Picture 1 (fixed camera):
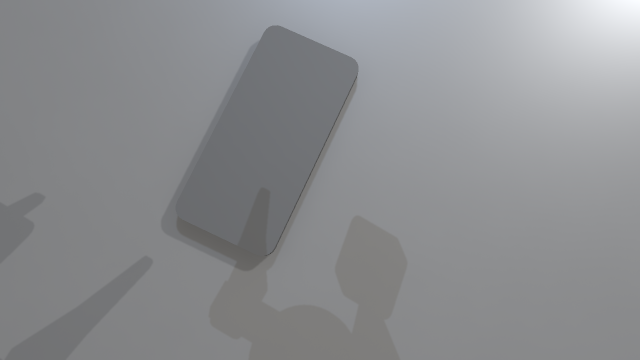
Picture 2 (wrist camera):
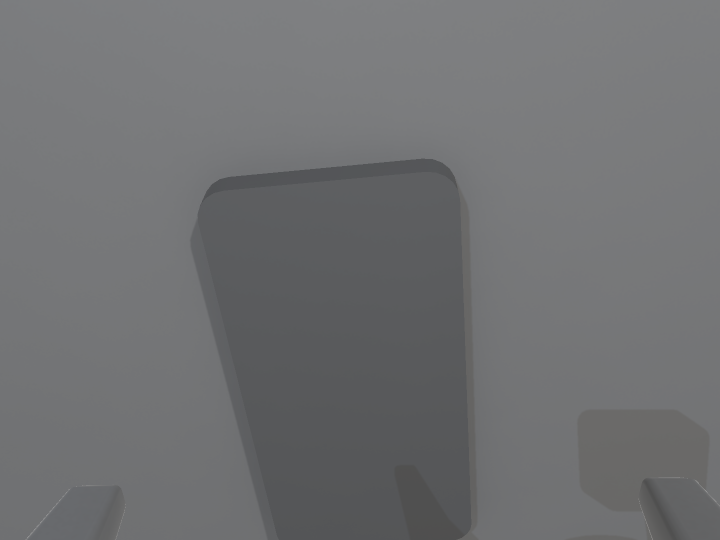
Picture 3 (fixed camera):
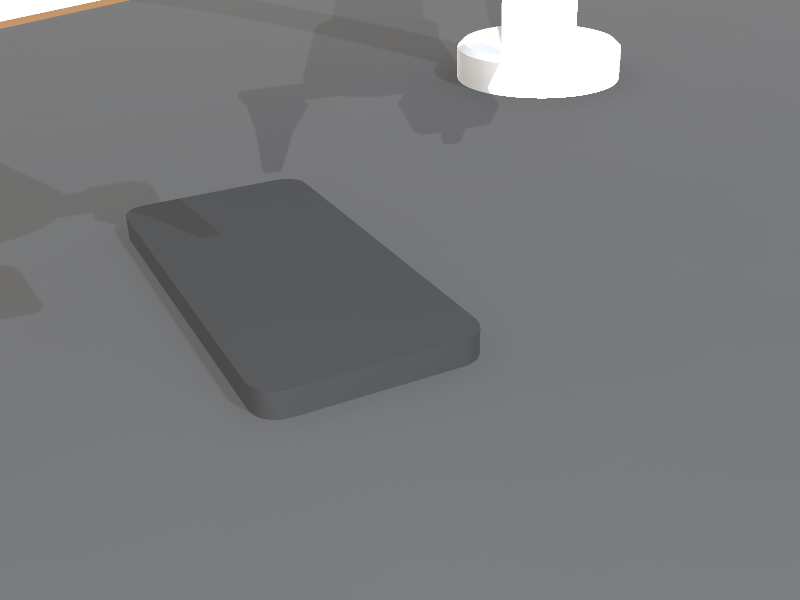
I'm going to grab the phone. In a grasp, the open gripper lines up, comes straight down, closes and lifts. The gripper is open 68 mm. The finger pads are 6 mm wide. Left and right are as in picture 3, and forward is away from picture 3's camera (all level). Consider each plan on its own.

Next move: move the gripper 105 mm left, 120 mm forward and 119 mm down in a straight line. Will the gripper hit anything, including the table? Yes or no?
Yes

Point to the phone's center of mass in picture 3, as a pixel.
(282, 274)

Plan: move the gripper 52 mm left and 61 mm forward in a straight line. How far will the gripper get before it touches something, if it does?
All the way
